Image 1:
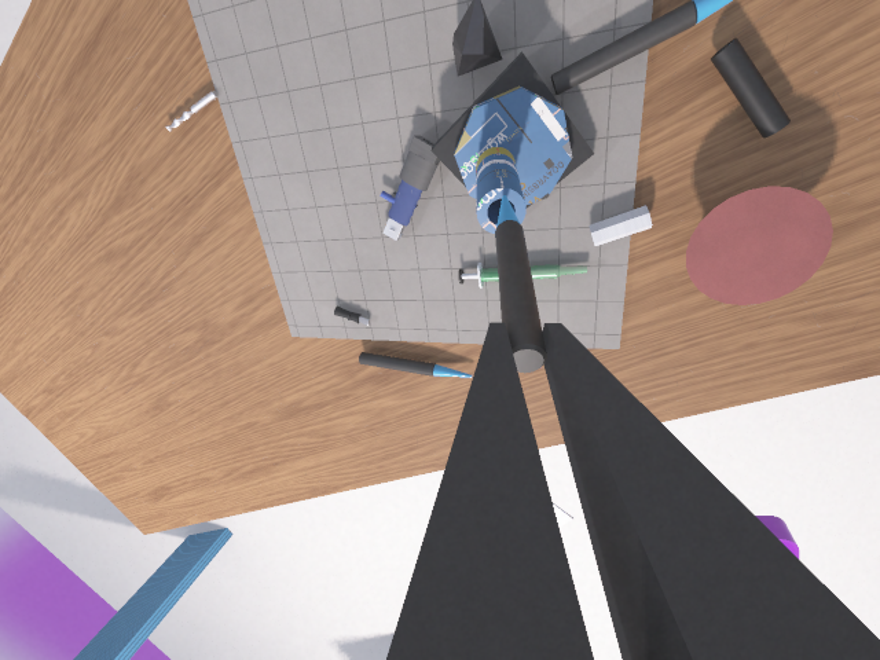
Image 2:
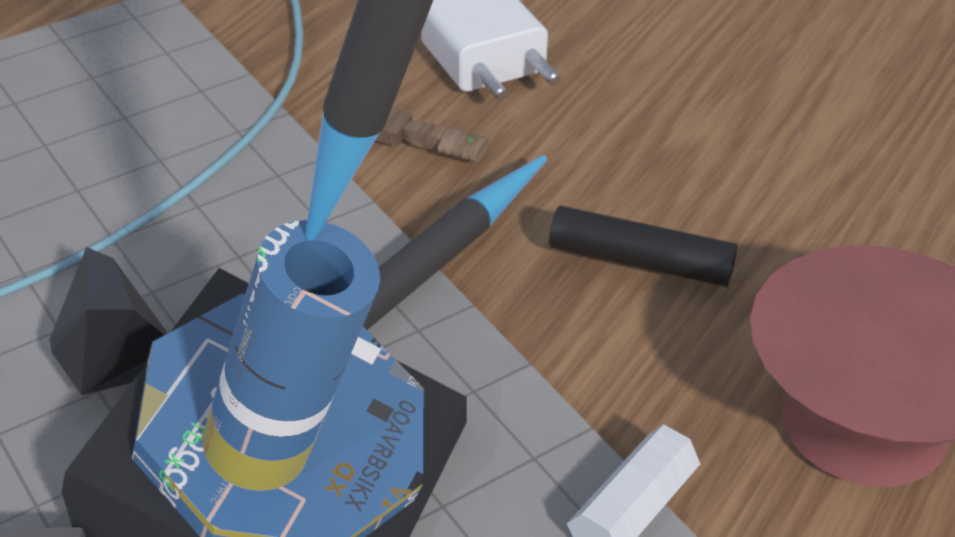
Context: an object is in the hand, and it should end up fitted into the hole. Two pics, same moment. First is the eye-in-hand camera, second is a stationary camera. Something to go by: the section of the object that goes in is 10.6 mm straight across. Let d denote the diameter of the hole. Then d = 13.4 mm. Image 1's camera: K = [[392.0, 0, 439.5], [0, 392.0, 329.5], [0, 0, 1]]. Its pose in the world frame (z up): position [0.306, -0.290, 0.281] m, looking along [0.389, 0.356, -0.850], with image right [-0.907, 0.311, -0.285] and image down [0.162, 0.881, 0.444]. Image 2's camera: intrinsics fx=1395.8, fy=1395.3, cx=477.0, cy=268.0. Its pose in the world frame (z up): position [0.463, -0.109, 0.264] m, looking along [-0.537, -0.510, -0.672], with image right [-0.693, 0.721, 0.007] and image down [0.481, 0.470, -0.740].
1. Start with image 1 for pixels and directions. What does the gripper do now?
Shift the object 2.5 mm to the left and 7.1 mm further from the camera. Then guide it straight in.
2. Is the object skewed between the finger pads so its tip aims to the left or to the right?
Right
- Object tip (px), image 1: [504, 197]
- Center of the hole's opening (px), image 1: [501, 212]
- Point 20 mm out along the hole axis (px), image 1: [503, 231]
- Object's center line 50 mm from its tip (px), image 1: [511, 254]
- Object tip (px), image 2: [310, 236]
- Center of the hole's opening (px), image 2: [319, 267]
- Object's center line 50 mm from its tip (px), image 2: [378, 46]
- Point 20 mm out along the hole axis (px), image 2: [344, 197]
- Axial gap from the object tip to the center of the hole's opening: 0.2 mm
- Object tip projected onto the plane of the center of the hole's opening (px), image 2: [310, 236]
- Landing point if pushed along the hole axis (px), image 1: [504, 197]
